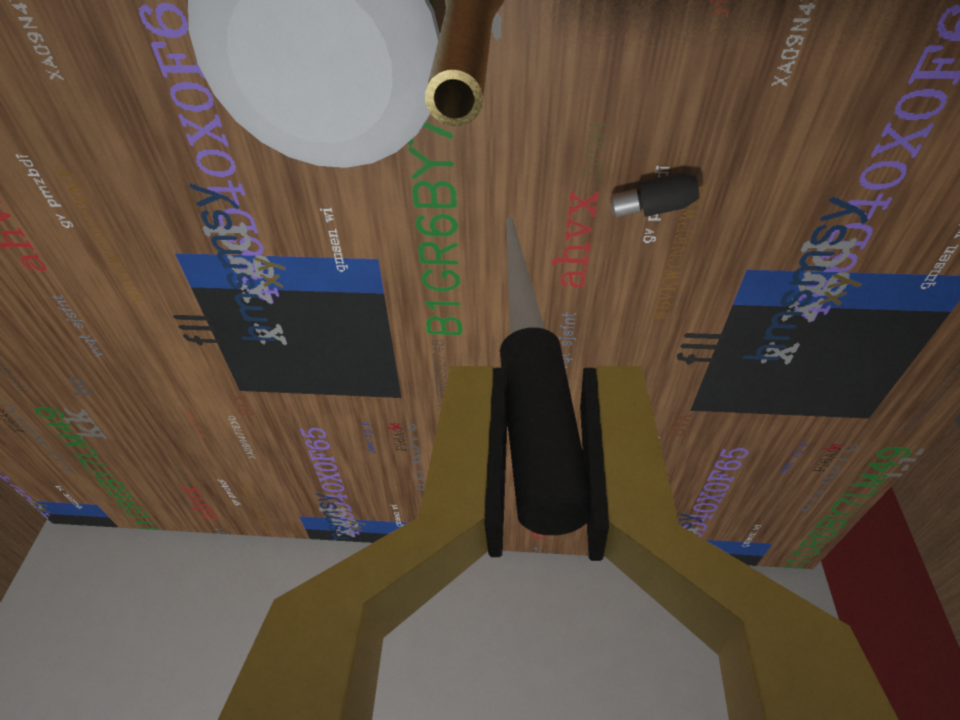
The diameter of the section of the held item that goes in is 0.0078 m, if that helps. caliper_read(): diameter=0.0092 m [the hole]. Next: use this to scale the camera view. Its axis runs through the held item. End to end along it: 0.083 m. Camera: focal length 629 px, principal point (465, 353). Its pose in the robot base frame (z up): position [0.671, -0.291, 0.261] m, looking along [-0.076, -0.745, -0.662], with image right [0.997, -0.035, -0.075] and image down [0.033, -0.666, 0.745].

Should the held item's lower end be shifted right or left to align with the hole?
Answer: left

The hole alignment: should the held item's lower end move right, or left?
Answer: left

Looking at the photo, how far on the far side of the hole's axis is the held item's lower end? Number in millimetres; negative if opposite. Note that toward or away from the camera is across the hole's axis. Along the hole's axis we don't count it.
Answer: +26

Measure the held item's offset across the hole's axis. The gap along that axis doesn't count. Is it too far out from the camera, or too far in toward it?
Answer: Too far out from the camera, 26 mm.

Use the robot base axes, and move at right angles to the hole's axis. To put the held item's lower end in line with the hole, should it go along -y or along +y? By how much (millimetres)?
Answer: +y, 28 mm

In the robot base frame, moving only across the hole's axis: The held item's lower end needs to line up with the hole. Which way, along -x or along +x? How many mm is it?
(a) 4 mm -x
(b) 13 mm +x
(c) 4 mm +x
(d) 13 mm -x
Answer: d

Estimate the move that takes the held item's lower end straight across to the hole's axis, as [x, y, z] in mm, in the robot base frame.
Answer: [-13.1, 27.7, 0.0]

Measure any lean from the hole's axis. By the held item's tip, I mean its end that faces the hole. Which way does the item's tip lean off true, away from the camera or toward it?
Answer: Away

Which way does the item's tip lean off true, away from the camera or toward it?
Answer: Away

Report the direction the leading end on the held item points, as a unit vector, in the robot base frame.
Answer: [-0.12, -0.05, -0.99]

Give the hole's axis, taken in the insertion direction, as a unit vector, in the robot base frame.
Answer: [0.00, 0.00, -1.00]

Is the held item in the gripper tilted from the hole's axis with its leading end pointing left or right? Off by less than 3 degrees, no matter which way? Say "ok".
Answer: left

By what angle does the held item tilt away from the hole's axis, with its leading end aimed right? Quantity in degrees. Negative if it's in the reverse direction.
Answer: -6
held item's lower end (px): (509, 219)
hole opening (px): (454, 99)
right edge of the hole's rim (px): (474, 101)
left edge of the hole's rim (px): (433, 97)
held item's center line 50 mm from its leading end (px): (532, 365)
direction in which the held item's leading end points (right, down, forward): [-0.04, -0.71, 0.70]
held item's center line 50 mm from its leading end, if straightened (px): (502, 374)
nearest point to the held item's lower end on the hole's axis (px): (451, 113)
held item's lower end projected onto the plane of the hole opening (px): (510, 204)
